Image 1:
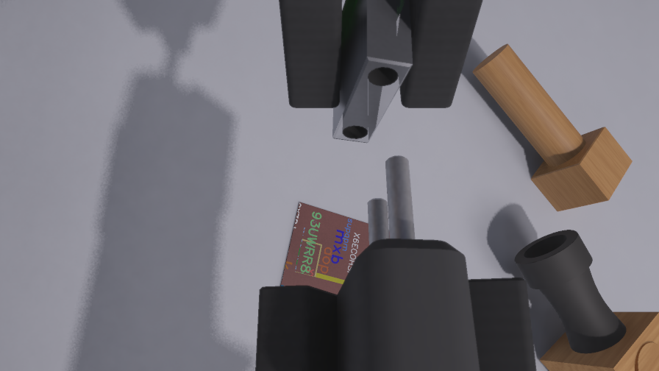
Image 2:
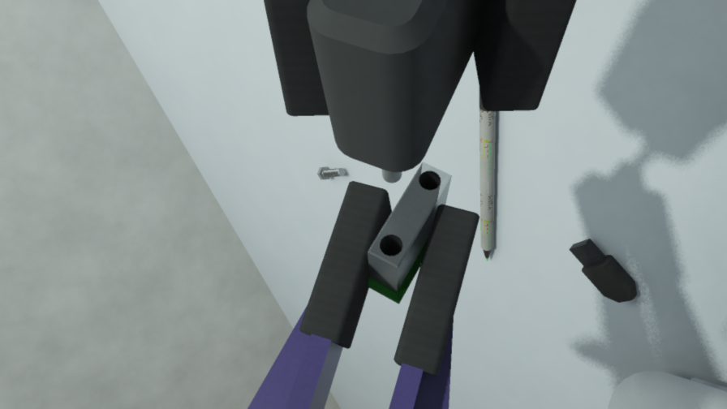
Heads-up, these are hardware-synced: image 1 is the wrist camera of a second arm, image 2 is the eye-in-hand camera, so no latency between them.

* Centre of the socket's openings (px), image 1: (367, 107)
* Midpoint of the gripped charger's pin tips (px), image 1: (386, 182)
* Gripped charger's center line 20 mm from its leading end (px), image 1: (391, 278)
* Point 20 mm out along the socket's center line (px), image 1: (368, 204)
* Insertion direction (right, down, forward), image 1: [0.03, -0.90, 0.43]
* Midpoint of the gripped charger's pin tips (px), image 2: (408, 141)
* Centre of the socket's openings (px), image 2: (411, 212)
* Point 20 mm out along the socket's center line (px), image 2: (414, 170)
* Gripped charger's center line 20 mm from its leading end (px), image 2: (408, 86)
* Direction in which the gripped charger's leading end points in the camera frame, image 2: [0.07, 0.43, 0.90]
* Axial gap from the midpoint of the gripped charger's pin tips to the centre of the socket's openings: 9.7 mm
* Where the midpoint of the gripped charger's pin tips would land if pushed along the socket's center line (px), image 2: (407, 162)
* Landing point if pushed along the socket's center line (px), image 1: (385, 140)
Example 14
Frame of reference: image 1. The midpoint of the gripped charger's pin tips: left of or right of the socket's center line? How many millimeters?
3.4 mm right
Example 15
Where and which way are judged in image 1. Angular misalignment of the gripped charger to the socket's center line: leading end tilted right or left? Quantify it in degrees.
2 degrees left
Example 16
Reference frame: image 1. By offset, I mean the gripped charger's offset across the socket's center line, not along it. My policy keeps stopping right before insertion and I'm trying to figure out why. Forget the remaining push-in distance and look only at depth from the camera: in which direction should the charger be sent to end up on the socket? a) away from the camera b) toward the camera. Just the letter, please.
b
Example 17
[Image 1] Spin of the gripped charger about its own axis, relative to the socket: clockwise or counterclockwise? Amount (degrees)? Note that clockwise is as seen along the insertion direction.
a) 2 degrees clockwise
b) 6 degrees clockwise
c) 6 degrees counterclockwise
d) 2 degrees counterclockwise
c
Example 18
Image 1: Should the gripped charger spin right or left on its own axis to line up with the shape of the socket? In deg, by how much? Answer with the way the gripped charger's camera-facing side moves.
6 degrees right
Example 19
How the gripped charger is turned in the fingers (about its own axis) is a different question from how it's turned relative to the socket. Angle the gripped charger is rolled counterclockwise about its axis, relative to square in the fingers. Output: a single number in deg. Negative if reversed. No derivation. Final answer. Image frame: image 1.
-25
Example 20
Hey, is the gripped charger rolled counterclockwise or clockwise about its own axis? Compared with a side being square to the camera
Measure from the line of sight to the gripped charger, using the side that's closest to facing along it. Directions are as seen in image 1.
Clockwise
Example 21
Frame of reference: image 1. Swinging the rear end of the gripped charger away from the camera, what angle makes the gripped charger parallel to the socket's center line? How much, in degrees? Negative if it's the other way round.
0
